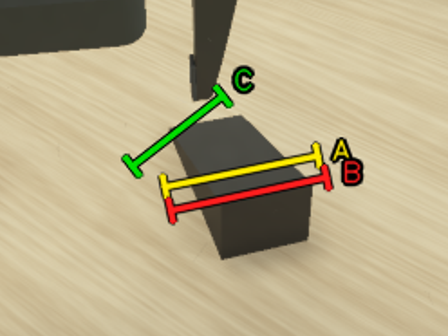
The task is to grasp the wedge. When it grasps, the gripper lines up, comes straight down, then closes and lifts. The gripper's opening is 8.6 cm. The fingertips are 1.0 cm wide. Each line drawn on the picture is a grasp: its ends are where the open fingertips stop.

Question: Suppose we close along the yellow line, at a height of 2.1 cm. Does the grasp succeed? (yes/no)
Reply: yes
